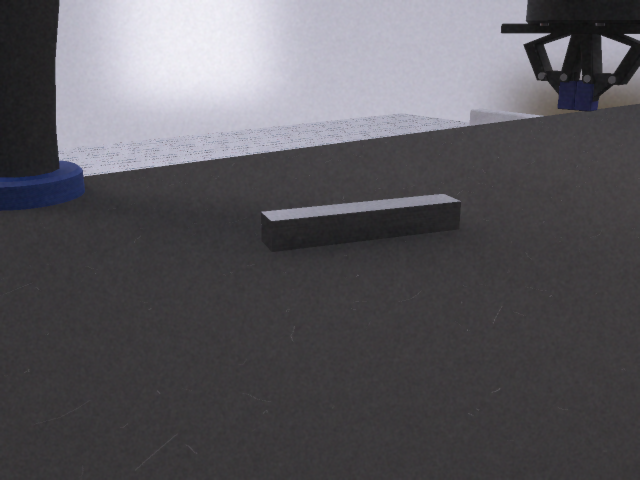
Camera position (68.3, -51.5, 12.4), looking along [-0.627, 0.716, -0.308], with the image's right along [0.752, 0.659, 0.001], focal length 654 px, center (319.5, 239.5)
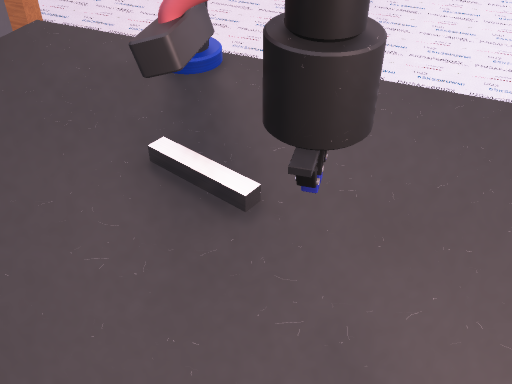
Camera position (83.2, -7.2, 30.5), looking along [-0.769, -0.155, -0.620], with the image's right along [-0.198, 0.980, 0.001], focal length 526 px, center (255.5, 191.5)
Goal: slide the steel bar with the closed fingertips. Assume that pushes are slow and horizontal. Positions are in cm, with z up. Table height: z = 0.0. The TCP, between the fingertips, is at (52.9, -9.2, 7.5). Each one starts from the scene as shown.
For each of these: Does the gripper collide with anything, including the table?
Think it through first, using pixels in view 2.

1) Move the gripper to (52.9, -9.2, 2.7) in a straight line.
Path of the gripper's tip: (311, 183) to (307, 232)
Height above the table: 7.5 cm to 2.7 cm
Nothing is in the way.
Answer: No.

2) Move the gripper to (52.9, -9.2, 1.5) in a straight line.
Path of the gripper's tip: (311, 183) to (306, 243)
Height above the table: 7.5 cm to 1.5 cm
Nothing is in the way.
Answer: No.
